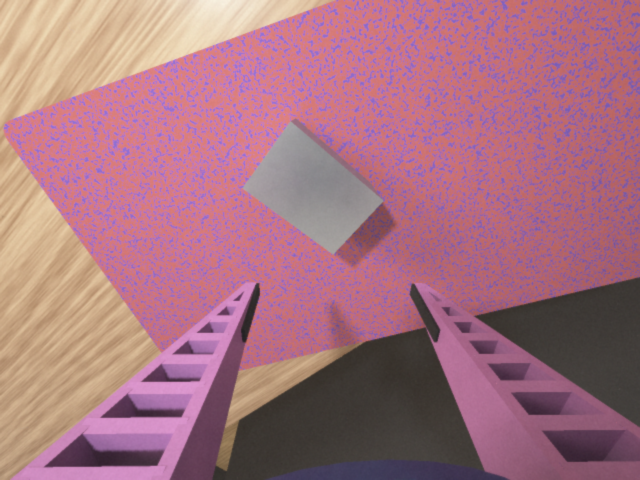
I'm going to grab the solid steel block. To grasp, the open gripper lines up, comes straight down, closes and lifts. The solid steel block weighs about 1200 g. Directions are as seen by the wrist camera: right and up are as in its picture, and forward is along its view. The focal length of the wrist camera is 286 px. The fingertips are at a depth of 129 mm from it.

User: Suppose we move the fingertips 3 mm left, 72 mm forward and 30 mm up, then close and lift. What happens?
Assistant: It slips out as the fingers close.

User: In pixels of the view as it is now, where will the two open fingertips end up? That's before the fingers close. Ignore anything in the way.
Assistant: (277, 228) and (373, 229)

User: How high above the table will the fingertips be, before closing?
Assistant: 25 mm
